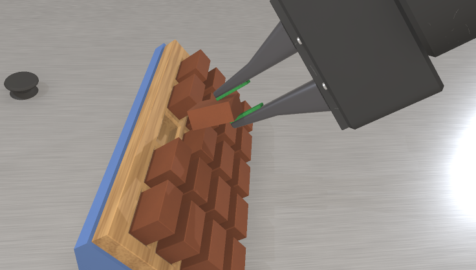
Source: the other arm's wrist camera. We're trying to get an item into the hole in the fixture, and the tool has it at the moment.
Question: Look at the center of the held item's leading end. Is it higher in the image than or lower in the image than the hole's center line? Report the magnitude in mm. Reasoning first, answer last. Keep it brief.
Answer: Leading end at [196, 115], hole at [169, 133]
Gap along the axis ≈ 26.9 mm
Pushed straight in, it lands at [170, 130]
Its miss has a component of 2.3 px up in the image
Scale that way ≈ 1.26 px/mm
Offset = 2.3 / 1.26 = 1.8 mm
So: 1.8 mm higher

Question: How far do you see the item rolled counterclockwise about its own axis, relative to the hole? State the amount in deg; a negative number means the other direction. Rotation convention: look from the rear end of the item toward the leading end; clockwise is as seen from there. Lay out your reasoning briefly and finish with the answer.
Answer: Across its leading end, its midline runs from [193, 106] to [198, 124]
Matched to the hole, that would run from [192, 108] to [199, 122]
So it's rolled about 26° clockwise
So: -26

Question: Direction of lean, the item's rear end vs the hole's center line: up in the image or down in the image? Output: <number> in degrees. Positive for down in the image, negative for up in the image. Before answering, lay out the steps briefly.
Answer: Leading end at [196, 115]
30 mm back along its center line: [232, 107]
If it were straight, that would be at [227, 98]
The difference has a component of 10.4 px down in the image
At about 1.35 px/mm, that's 10.4 / 1.35 = 7.7 mm
Its rear end leans asin(7.7 / 30) = 15° that way, so its leading end points up in the image
So: 15

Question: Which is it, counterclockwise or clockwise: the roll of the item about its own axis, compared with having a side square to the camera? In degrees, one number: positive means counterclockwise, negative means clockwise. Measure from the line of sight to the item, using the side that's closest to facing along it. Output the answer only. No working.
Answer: 10

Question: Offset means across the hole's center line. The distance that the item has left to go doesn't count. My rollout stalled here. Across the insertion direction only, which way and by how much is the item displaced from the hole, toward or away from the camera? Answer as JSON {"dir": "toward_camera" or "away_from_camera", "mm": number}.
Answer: {"dir": "away_from_camera", "mm": 3.3}

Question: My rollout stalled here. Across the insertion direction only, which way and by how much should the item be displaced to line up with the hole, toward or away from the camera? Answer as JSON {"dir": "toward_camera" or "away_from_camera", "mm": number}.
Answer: {"dir": "toward_camera", "mm": 3.3}

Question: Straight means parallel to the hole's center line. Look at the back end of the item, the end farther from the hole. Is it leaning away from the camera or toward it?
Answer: Away

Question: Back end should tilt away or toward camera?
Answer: toward
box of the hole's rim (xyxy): [158, 113, 179, 153]
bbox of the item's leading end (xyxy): [186, 101, 204, 130]
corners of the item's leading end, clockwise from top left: [186, 111], [199, 101], [204, 119], [192, 130]
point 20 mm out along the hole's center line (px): [188, 122]
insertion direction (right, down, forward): [-0.79, 0.42, 0.45]
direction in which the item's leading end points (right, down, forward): [-0.93, 0.21, 0.30]
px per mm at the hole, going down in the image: 1.3
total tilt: 17°
